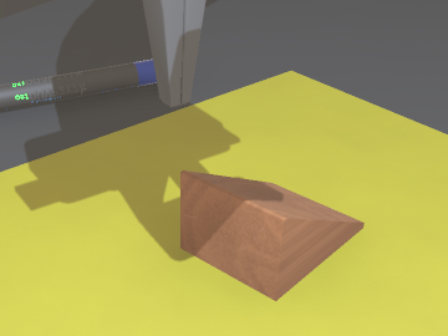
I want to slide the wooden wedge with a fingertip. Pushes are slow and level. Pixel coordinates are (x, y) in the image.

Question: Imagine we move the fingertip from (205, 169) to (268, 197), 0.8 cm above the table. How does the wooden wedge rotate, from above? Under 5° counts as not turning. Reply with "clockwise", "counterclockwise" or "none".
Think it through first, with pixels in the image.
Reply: In the image, it goes mostly right.
The center of mass is at (262, 222). Projected to the push's height, it's at (261, 234).
The push's line passes above the center of mass.
Pushing right, above the center of mass, turns it clockwise.
Answer: clockwise
